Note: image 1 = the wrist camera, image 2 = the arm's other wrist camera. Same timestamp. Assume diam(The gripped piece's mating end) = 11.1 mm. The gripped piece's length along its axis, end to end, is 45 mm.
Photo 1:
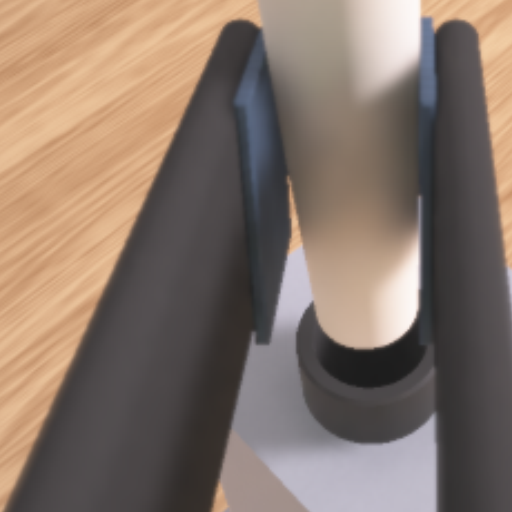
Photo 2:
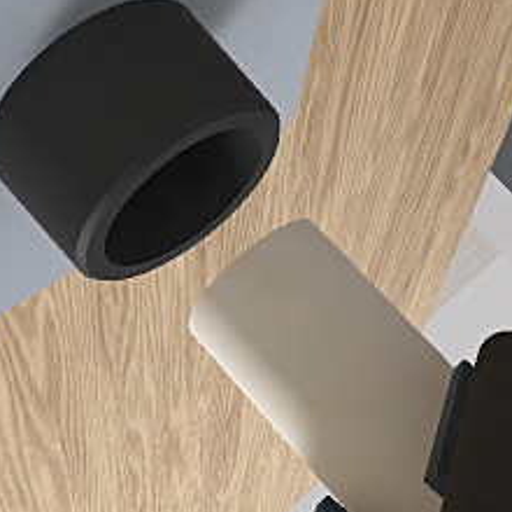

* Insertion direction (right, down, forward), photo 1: [0.00, 0.67, 0.74]
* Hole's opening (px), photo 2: (185, 198)
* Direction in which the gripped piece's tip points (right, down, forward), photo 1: [0.01, 0.70, 0.72]
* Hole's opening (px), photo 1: (370, 335)
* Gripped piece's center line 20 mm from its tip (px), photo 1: (354, 166)
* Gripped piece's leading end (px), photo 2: (252, 277)
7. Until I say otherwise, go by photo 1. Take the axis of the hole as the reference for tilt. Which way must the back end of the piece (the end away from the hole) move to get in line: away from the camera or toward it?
Toward it
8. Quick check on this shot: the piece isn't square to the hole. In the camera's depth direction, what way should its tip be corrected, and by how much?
Away from the camera, 2°
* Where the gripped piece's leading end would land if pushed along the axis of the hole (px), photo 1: (369, 340)
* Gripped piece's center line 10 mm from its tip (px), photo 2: (364, 399)
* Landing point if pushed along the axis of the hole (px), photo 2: (182, 196)
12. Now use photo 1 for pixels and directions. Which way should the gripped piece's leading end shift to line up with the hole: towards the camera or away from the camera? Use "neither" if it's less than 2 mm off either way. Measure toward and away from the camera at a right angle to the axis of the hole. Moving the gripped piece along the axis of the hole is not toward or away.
neither
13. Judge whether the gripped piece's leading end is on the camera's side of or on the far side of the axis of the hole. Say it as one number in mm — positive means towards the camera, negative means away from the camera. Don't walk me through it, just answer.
0.6
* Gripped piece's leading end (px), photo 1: (366, 305)
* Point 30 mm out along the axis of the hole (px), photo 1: (357, 139)
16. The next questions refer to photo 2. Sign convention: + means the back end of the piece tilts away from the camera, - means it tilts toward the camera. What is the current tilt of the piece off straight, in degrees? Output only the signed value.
+2
